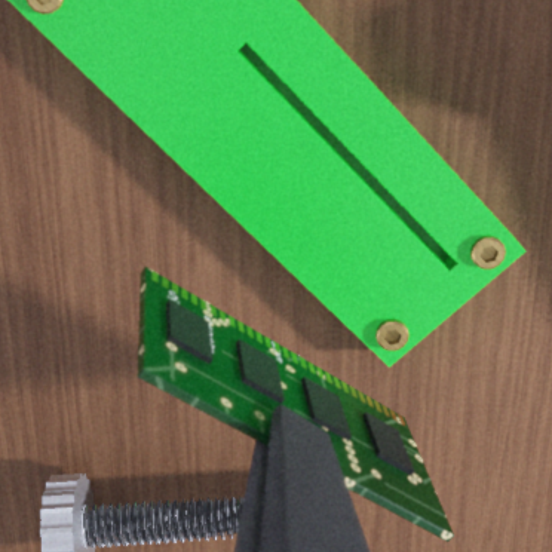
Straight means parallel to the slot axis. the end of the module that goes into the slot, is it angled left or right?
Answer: left
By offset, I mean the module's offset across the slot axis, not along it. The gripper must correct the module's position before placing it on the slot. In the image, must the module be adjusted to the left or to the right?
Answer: To the right
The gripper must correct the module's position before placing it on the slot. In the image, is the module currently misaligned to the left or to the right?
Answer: To the left
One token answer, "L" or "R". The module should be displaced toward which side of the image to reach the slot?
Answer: R
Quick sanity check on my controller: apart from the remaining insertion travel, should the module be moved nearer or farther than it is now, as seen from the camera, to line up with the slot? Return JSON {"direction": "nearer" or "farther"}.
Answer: {"direction": "nearer"}
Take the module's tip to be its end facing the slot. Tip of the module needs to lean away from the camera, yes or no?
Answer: Yes
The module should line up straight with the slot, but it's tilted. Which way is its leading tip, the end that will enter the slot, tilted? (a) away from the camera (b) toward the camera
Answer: b
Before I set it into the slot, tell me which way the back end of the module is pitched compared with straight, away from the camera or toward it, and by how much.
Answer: Away from the camera by 6.5°
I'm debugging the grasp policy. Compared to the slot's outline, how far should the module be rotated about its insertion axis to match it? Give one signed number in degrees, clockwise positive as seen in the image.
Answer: 9.7°
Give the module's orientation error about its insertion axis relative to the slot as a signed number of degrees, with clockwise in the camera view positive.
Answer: -9.7°
